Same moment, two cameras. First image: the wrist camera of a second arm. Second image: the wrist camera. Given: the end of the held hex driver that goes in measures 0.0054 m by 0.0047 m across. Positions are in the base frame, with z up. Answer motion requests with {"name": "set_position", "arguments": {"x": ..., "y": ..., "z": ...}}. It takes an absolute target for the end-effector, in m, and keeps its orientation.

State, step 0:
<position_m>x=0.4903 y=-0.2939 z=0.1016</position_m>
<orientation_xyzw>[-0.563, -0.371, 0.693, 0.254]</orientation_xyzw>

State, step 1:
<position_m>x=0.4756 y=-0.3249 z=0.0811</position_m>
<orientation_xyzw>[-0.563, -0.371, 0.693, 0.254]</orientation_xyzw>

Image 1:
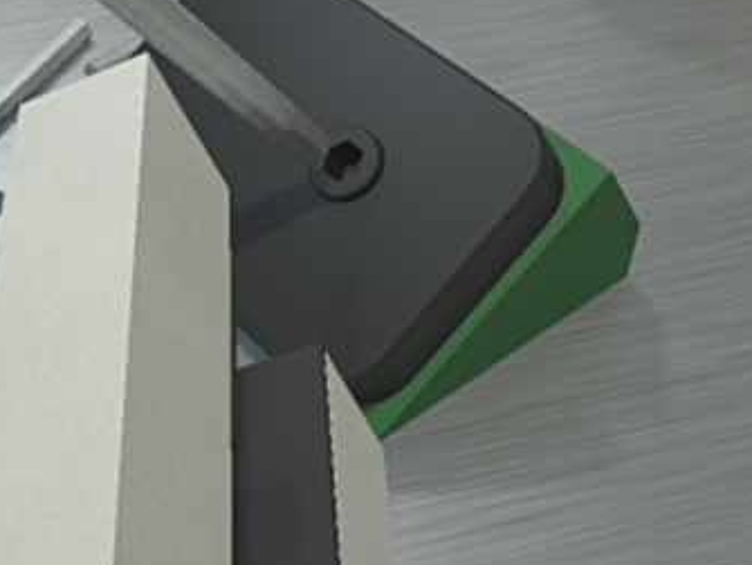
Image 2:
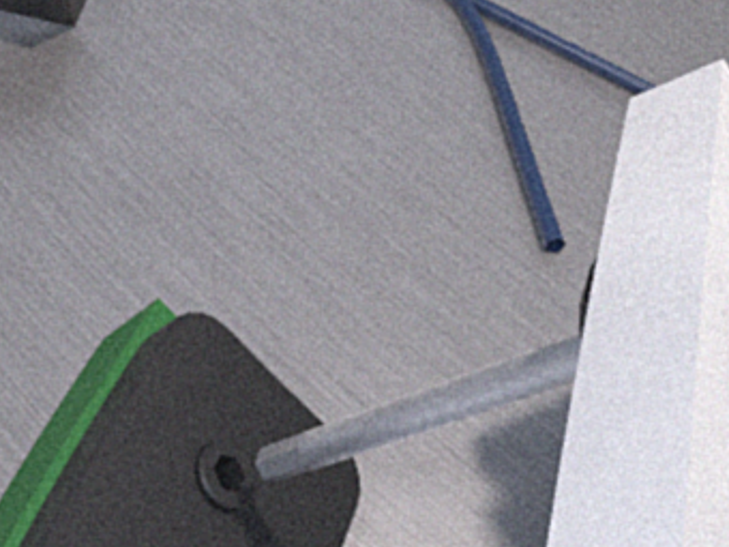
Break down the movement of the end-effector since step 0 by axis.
x=-0.0147 y=-0.0310 z=-0.0205
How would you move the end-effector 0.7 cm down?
{"name": "set_position", "arguments": {"x": 0.4756, "y": -0.3249, "z": 0.0741}}
